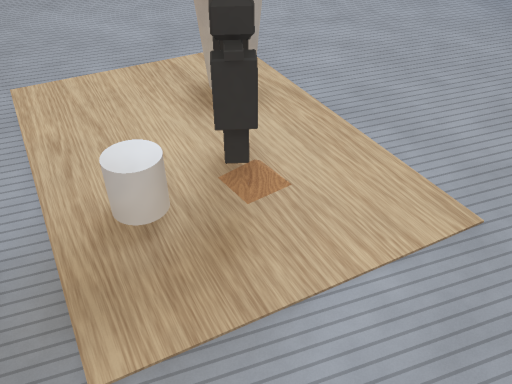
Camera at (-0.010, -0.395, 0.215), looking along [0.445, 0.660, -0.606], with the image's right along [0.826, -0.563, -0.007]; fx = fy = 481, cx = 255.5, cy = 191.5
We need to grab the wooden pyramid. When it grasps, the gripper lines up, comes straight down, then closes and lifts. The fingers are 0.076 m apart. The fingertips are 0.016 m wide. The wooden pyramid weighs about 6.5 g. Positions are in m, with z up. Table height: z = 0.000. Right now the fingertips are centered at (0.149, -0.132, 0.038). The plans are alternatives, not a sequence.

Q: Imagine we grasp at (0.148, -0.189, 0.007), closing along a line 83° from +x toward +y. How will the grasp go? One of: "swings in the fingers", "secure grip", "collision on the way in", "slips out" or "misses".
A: collision on the way in

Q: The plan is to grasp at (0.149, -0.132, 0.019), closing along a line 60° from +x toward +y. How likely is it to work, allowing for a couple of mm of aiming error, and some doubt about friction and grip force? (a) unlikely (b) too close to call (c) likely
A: a

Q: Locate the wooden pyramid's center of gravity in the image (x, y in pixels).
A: (254, 175)
